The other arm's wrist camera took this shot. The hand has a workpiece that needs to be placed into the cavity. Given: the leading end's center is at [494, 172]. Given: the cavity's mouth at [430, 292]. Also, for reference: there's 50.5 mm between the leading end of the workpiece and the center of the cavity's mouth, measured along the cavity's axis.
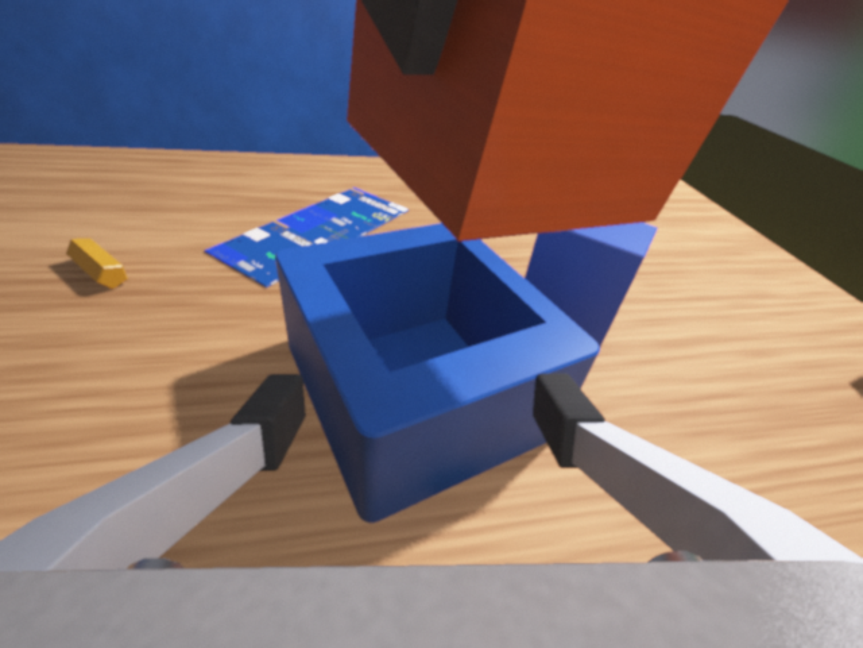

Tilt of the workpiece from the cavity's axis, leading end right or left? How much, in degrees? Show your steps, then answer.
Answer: Leading end at [494, 172]
30 mm back along its center line: [537, 35]
If it were straight, that would be at [523, 32]
The difference has a component of 15.1 px right
At about 4.77 px/mm, that's 15.1 / 4.77 = 3.2 mm
Its upper end leans asin(3.2 / 30) = 6° that way, so its leading end points left
Final answer: 6° left

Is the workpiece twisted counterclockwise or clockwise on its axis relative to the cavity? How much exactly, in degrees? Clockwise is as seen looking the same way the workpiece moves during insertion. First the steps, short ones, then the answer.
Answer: Across its leading end, its midline runs from [395, 173] to [572, 171]
Matched to the cavity, that would run from [395, 173] to [572, 171]
So it's rolled about 0°
Final answer: 0°

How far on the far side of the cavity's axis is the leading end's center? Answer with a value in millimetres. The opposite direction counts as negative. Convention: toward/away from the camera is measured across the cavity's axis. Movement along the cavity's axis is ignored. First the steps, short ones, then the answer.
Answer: Leading end at [494, 172], cavity at [430, 292]
Gap along the axis ≈ 50.5 mm
Pushed straight in, it lands at [464, 322]
Its miss has a component of 24.8 px closer to the camera
Scale that way ≈ 1.79 px/mm
Offset = 24.8 / 1.79 = 13.9 mm
Final answer: -13.9

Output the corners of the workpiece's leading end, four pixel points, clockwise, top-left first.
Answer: [351, 126], [515, 133], [648, 222], [458, 241]

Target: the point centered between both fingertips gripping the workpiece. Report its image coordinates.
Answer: [536, 38]

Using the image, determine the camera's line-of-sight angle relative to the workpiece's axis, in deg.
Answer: 70

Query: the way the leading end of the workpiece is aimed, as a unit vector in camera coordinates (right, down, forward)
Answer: [-0.21, 0.74, 0.64]
